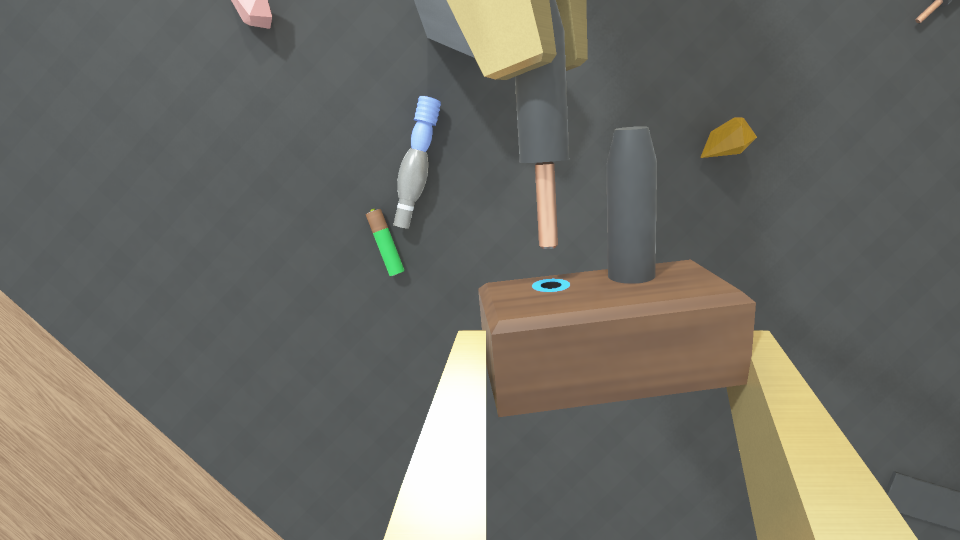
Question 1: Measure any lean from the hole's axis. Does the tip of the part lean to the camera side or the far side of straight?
It leans to the camera side, by 5.7°.
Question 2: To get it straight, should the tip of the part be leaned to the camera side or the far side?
Lean it 5.7° to the far side.
